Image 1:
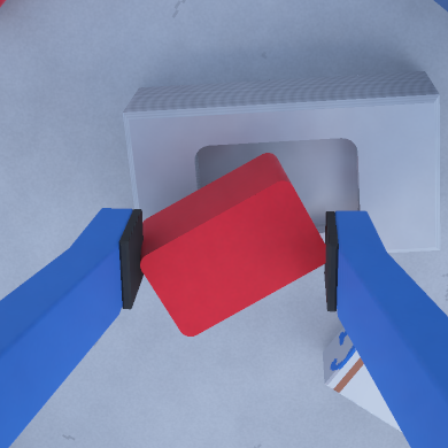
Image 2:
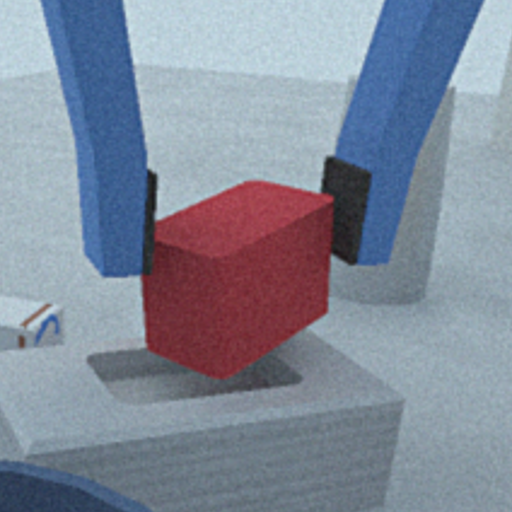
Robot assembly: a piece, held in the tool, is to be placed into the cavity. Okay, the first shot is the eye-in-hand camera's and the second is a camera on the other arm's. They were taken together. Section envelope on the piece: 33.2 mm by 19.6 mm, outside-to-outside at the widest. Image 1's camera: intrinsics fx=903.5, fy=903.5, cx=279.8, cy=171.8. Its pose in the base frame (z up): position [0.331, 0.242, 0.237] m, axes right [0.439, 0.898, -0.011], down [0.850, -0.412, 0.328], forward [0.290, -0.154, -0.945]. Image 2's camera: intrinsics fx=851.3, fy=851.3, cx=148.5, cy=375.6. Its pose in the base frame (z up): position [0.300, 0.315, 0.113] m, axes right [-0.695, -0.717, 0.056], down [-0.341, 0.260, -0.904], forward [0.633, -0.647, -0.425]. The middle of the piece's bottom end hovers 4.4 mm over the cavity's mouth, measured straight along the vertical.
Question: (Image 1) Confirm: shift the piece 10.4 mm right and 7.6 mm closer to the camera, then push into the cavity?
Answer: No. Tilt the piece's rear end 8 degrees left and 5 degrees farther from the camera, pivoting on its leading end. Roll it 24 degrees clockwise, as seen from its rear end. Then make that move, and guide it straight in.
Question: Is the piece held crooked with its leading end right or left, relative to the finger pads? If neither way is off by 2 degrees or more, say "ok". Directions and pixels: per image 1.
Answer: left
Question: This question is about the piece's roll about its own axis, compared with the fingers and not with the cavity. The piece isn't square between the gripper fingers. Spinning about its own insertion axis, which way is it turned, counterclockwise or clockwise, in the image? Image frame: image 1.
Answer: counterclockwise
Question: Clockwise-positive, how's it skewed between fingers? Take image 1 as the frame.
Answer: -29°
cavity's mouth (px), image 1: [278, 189]
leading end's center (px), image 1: [226, 223]
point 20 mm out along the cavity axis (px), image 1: [276, 223]
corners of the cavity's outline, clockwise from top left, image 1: [193, 146], [357, 137], [360, 230], [202, 239]
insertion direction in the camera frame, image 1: [0.01, -0.33, 0.94]
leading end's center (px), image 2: [239, 328]
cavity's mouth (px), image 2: [193, 368]
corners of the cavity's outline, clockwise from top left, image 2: [80, 354], [252, 336], [310, 382], [121, 407]
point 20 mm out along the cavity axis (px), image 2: [202, 262]
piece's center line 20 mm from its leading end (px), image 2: [237, 228]
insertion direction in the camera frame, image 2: [-0.06, 0.90, 0.42]
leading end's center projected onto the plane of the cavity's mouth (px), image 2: [236, 349]
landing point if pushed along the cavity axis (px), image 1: [227, 216]
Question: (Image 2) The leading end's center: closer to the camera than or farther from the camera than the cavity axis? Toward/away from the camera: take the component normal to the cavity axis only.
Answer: farther
